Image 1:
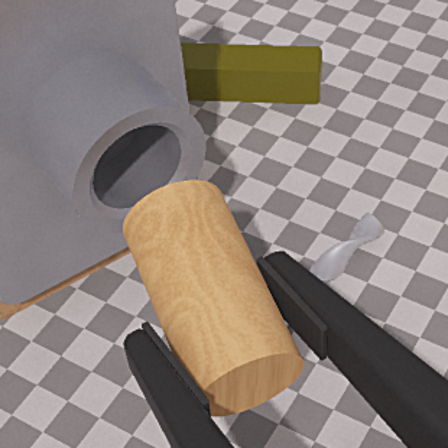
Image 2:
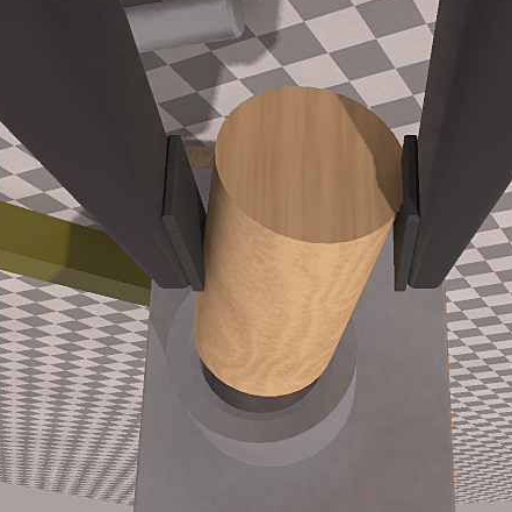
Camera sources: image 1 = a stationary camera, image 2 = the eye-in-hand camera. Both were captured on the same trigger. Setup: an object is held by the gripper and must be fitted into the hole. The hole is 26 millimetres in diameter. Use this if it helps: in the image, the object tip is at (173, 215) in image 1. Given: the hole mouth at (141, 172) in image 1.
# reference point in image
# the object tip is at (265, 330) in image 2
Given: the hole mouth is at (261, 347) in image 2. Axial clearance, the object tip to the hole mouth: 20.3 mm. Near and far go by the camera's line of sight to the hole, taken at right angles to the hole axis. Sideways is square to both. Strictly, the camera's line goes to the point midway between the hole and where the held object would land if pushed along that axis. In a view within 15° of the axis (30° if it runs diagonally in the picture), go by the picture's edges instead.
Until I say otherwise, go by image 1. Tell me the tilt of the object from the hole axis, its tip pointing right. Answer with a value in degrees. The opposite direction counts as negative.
14
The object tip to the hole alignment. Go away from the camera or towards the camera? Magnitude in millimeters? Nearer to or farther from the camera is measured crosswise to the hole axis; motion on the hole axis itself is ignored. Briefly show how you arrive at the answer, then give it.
Image 1: tip at (173, 215), hole at (141, 172)
Image 2: tip at (265, 330), hole at (261, 347)
Let g be the gap along the axis, d the offset away from image 1's camera, and s the offset to the right in image 1
s ≈ -1.2 mm
In image 1 it looks 12.7 mm out along the axis: 0.75 g + 0.66 d = 12.7
In image 2 it looks 2.9 mm out along the axis: 0.31 g + 0.95 d - 0.07 s = 2.9
Solving: g = 20.1 mm, d = -3.6 mm
Answer: away, 3.6 mm
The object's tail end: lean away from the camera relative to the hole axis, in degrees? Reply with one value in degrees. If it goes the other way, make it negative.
4
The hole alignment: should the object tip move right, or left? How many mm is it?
right, 1.2 mm
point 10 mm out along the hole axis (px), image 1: (161, 194)
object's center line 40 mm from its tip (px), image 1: (236, 354)
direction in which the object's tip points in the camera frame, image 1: [-0.39, -0.78, 0.49]
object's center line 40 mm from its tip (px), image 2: (303, 197)
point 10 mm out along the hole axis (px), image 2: (257, 332)
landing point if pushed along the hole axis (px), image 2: (273, 362)
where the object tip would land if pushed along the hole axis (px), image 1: (131, 167)
